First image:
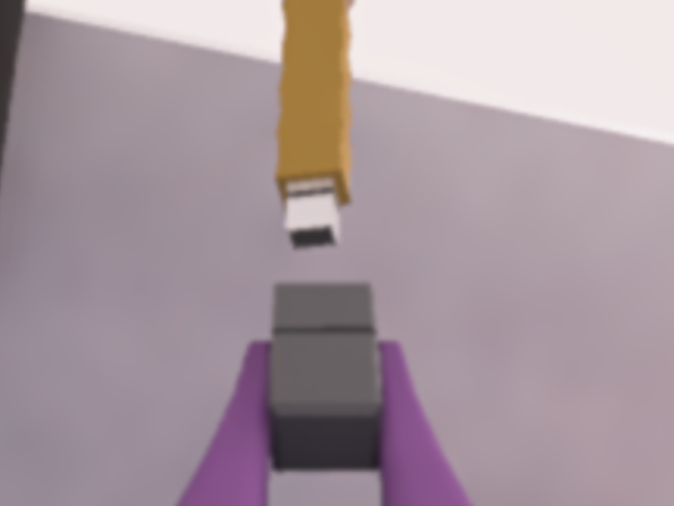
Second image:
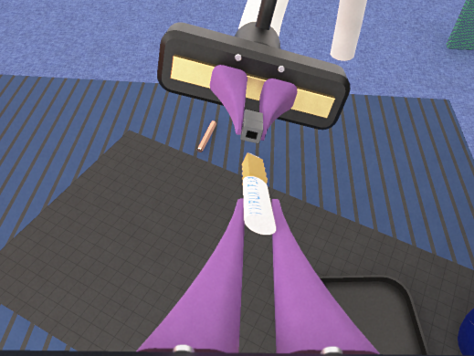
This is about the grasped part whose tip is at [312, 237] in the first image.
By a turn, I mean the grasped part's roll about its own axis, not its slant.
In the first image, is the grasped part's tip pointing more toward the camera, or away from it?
toward
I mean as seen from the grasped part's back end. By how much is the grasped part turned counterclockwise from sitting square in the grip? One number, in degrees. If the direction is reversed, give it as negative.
-25
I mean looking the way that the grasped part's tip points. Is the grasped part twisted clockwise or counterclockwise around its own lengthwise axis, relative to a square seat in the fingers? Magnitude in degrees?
clockwise, 25 degrees
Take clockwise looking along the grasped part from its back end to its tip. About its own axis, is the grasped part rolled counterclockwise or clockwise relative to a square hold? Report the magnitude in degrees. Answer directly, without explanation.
clockwise, 25 degrees
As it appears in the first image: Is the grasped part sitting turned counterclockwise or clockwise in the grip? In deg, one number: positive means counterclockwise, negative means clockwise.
25
